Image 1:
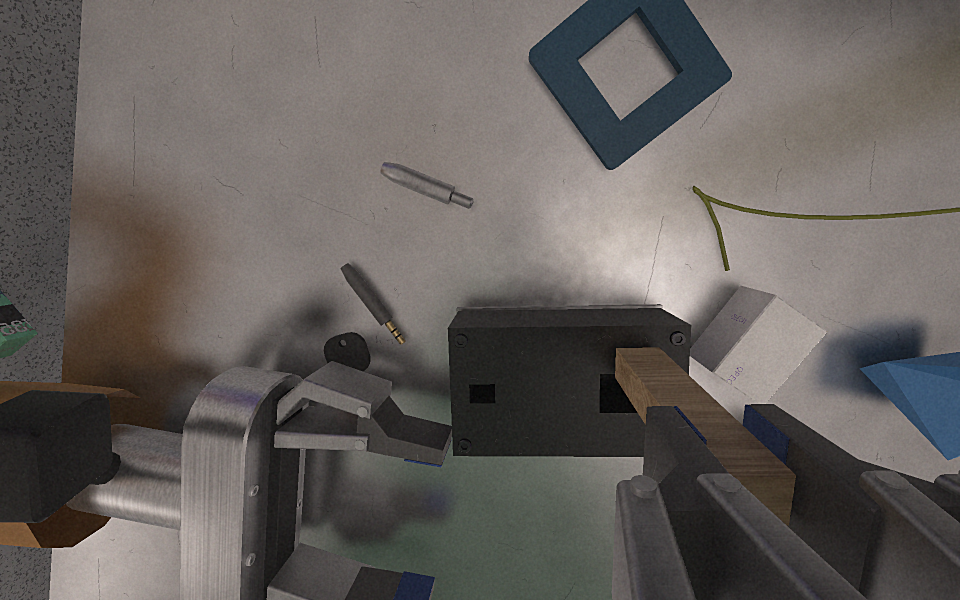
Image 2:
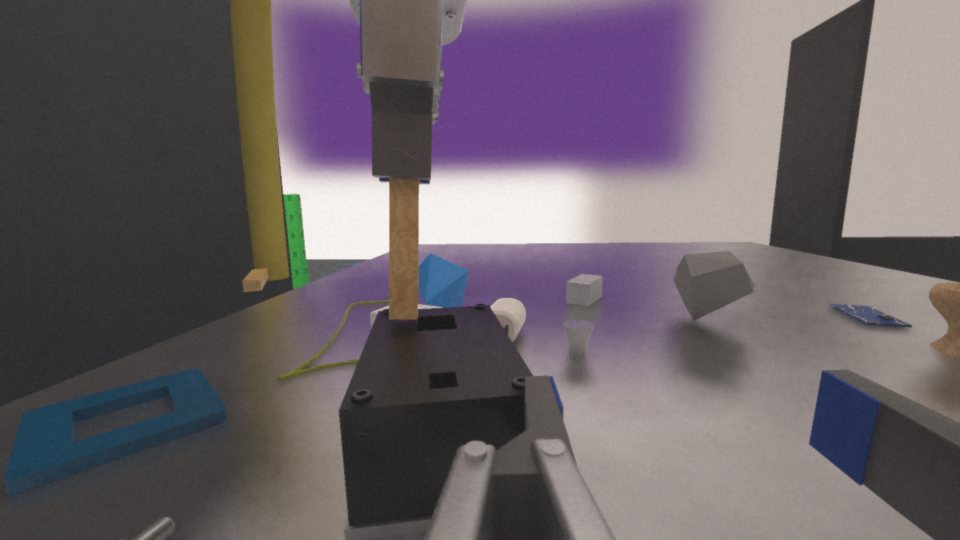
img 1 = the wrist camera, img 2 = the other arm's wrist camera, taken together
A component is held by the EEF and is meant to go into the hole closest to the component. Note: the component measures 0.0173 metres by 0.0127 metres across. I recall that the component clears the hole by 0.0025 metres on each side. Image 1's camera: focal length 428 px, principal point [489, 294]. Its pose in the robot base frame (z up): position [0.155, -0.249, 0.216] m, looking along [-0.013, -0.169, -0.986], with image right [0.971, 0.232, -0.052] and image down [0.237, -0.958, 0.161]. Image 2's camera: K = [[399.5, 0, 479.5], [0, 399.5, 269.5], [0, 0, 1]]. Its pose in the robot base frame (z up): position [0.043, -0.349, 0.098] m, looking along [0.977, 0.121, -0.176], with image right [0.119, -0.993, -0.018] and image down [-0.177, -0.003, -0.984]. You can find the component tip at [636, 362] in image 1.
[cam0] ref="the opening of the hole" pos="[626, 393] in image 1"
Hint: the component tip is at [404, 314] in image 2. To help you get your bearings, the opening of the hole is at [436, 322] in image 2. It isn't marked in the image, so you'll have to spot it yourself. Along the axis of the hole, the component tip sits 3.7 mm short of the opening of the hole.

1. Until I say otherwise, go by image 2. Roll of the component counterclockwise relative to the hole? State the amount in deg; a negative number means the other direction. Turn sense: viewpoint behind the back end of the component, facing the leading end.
0

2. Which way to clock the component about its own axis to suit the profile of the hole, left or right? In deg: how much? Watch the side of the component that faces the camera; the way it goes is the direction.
0°

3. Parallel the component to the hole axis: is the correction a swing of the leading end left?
No

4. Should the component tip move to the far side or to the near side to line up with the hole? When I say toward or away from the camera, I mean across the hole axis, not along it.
Near side

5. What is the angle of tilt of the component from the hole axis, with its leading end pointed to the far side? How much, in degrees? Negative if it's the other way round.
-1

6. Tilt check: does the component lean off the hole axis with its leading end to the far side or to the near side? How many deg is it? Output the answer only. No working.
Near side, 1°

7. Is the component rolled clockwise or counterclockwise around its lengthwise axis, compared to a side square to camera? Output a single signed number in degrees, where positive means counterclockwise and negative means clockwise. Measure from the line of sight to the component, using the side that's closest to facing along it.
-3
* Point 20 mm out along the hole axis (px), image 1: [640, 413]
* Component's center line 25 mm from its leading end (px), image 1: [658, 388]
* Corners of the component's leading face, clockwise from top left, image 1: [615, 347], [659, 347], [657, 376], [614, 377]
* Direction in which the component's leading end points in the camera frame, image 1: [0.03, -0.21, 0.98]
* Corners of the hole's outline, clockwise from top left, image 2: [418, 316], [453, 314], [457, 328], [417, 331]
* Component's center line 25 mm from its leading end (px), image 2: [404, 262]
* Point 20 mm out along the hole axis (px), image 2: [435, 280]
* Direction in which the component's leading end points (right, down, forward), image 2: [-0.03, 0.99, 0.15]
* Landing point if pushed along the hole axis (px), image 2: [404, 322]
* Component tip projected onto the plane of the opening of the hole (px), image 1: [634, 359]
